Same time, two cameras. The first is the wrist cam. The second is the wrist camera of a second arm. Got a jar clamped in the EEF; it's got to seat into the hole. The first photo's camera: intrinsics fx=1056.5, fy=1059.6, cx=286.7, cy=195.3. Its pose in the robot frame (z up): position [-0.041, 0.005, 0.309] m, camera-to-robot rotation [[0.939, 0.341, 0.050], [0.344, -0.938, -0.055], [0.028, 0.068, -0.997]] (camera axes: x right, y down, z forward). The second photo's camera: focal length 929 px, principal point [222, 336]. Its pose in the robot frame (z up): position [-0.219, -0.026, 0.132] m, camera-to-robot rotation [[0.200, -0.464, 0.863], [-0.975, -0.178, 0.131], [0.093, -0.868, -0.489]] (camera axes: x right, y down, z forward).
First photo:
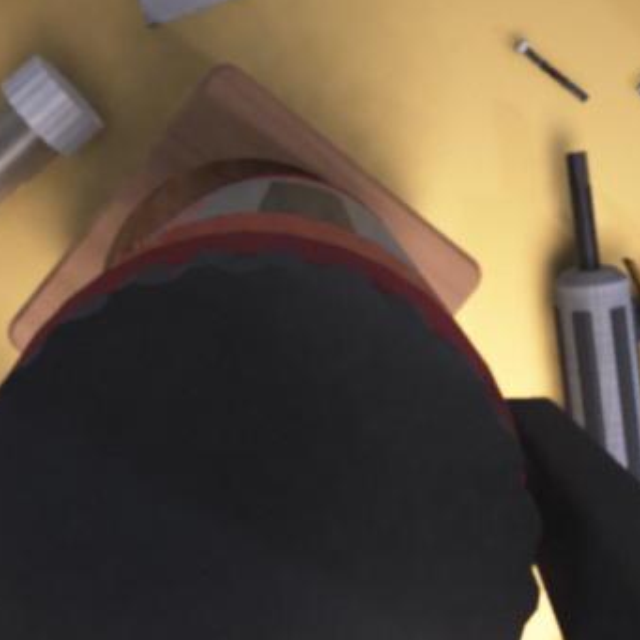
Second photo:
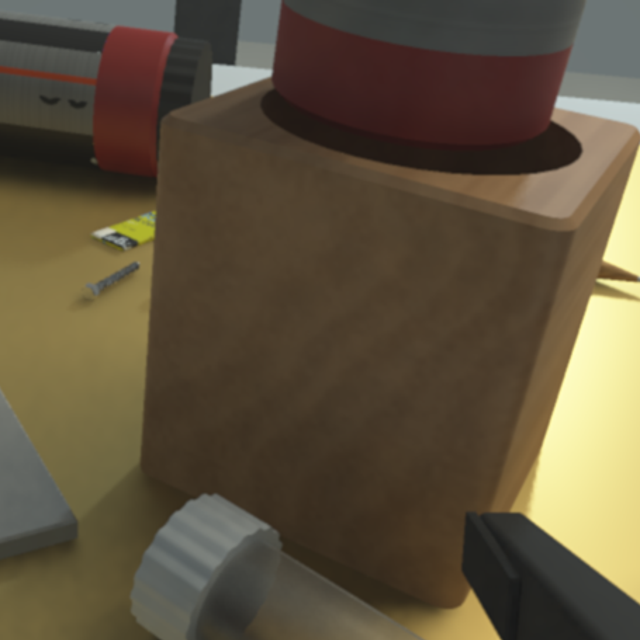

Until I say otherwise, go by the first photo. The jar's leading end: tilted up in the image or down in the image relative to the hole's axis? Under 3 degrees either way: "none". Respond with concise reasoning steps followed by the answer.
Leading end at [279, 305]
50 mm back along its center line: [271, 357]
If it were straight, that would be at [285, 356]
The difference has a component of 1.0 px down in the image
At about 5.91 px/mm, that's 1.0 / 5.91 = 0.2 mm
Its back end leans asin(0.2 / 50) = 0° that way
Answer: none
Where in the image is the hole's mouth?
[246, 305]
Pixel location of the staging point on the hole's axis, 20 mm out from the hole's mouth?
[245, 323]
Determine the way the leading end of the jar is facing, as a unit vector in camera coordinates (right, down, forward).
[0.02, -0.07, 1.00]
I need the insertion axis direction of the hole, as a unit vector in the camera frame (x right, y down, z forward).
[-0.03, -0.07, 1.00]
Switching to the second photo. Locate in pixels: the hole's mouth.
[418, 120]
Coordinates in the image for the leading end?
[406, 103]
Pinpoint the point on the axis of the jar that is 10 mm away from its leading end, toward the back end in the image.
[416, 54]
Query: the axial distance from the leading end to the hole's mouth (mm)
1.4
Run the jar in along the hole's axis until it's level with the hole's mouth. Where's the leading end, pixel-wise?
[405, 110]
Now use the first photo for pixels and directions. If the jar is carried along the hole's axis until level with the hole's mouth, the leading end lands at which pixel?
[279, 303]
